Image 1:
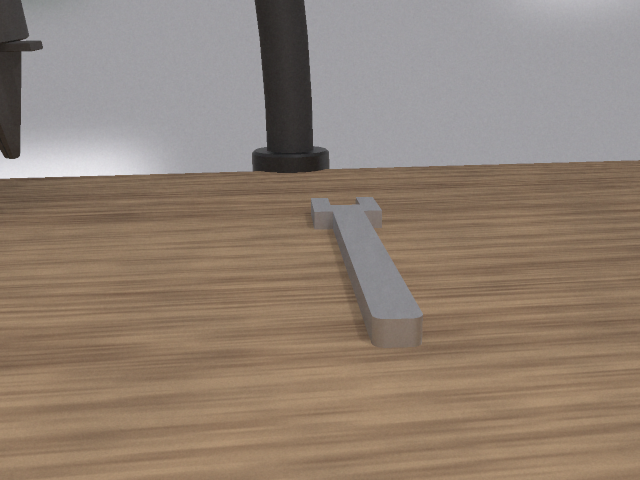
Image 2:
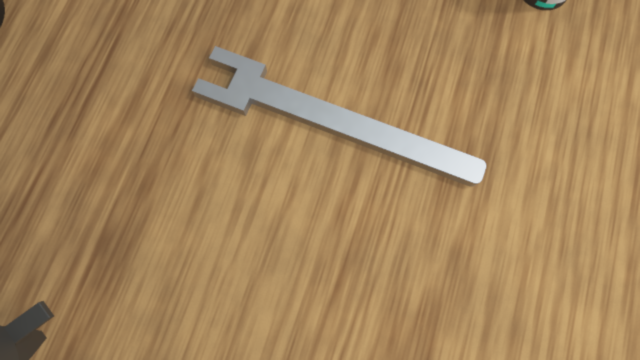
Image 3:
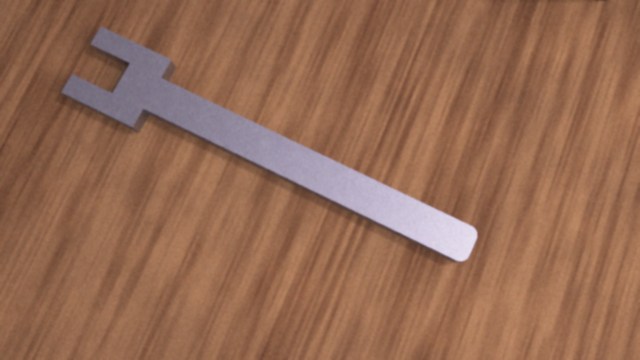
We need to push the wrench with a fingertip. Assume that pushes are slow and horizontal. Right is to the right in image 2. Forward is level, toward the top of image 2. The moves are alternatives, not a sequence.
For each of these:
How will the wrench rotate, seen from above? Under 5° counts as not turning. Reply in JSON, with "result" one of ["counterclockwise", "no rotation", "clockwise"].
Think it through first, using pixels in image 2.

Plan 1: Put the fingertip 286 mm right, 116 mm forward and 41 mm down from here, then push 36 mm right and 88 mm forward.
Center of mass: (326, 117)
Path: (412, 195) to (445, 103)
Looking along the push, its line passes 99 mm right of the center of mass.
Pushing on the right turns it counterclockwise.
Answer: {"result": "counterclockwise"}

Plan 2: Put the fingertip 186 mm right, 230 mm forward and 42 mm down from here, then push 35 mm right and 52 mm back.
Center of mass: (326, 117)
Path: (299, 79) to (336, 130)
The line of the push goes through the center of mass.
That leaves almost no lever to turn it.
Answer: {"result": "no rotation"}

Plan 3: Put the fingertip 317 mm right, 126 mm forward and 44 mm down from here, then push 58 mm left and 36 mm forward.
Center of mass: (326, 117)
Path: (444, 185) to (378, 147)
The line of the push goes through the center of mass.
That leaves almost no lever to turn it.
Answer: {"result": "no rotation"}

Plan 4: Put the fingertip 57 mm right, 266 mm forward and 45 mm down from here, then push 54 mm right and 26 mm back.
Center of mass: (326, 117)
Path: (168, 46) to (222, 70)
The line of the push goes through the center of mass.
That leaves almost no lever to turn it.
Answer: {"result": "no rotation"}
